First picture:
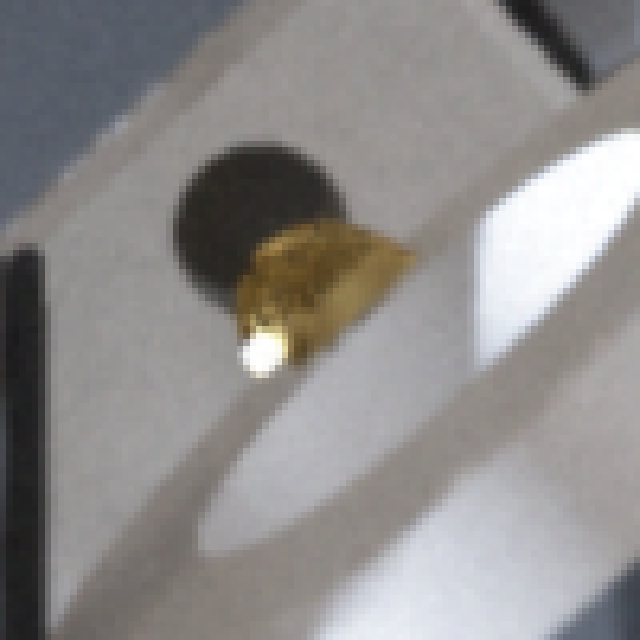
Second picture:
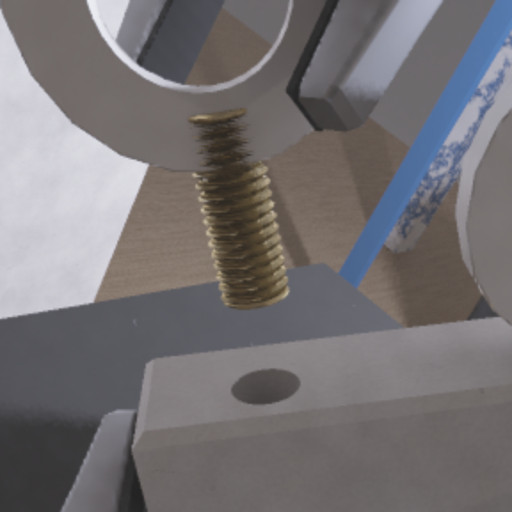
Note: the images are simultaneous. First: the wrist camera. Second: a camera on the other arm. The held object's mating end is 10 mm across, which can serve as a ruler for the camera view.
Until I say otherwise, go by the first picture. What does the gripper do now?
Tilt the held object's rear end 5 deg left, pivoting on its tip. Shift the held object 2.9 mm left and 3.6 mm up in the image. Then guide it straight in.
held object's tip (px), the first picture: (323, 311)
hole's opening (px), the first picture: (261, 231)
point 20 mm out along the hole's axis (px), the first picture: (276, 254)
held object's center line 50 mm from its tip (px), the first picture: (518, 427)
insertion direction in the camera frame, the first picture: [0.02, -0.08, 1.00]
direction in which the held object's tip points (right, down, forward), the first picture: [-0.06, -0.07, 1.00]
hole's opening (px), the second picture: (265, 386)
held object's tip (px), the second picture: (256, 296)
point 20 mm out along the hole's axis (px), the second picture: (247, 258)
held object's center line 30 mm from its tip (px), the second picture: (210, 75)
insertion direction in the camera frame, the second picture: [0.06, 0.84, 0.55]
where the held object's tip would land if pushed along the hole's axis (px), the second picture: (266, 370)
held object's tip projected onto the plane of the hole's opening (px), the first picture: (310, 293)
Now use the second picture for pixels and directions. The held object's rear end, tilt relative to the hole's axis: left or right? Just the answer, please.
left
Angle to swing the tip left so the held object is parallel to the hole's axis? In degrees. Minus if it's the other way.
3
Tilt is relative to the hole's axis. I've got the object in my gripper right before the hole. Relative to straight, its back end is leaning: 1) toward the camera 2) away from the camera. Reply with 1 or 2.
2
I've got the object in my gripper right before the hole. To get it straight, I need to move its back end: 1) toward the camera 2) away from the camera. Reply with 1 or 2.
1
